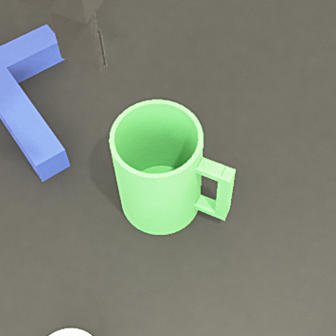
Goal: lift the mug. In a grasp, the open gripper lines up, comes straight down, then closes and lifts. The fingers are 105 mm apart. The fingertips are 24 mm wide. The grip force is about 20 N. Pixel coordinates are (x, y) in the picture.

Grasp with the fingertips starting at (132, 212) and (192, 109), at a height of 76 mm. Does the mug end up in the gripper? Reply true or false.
true
